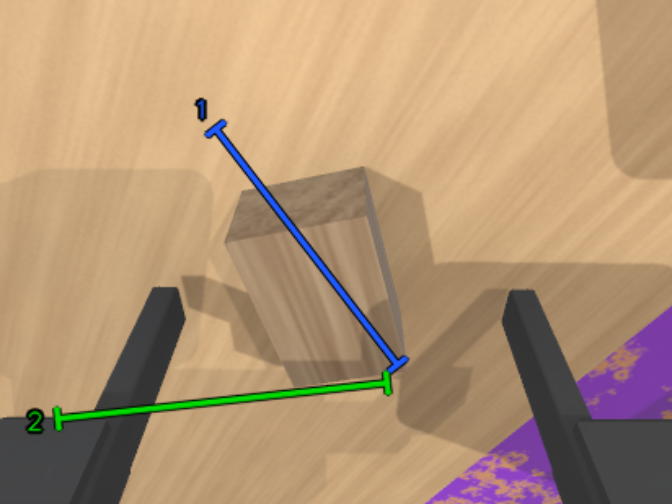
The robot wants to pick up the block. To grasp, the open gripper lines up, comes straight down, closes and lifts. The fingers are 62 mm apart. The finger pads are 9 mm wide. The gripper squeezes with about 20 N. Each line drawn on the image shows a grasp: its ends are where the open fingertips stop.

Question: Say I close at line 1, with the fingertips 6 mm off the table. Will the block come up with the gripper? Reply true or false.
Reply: true
